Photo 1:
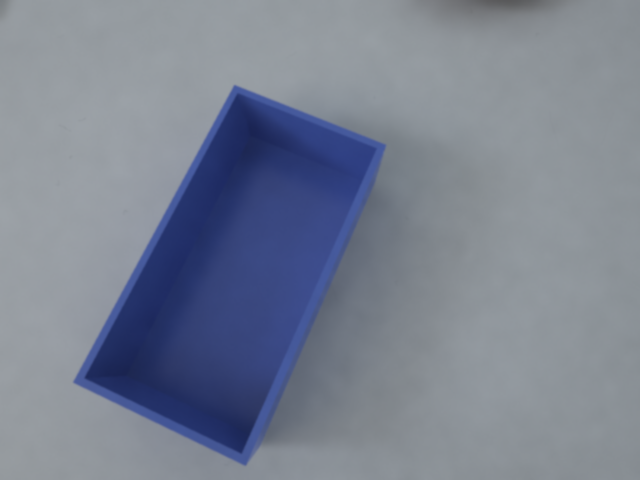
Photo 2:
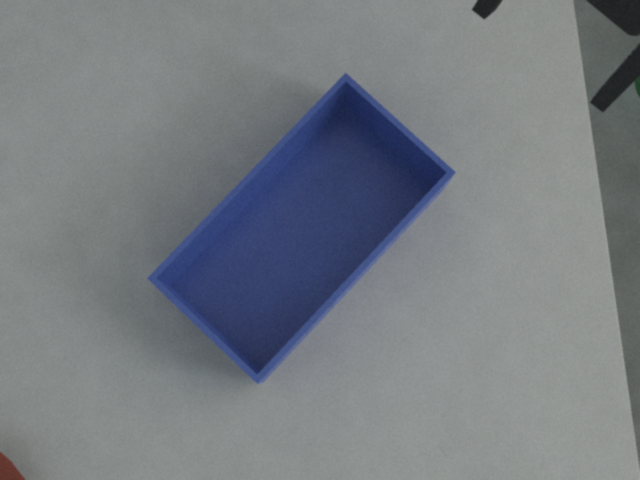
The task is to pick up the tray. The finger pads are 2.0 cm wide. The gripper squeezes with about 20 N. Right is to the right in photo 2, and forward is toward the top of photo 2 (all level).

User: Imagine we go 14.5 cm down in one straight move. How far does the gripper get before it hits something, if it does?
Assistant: About 13.4 cm
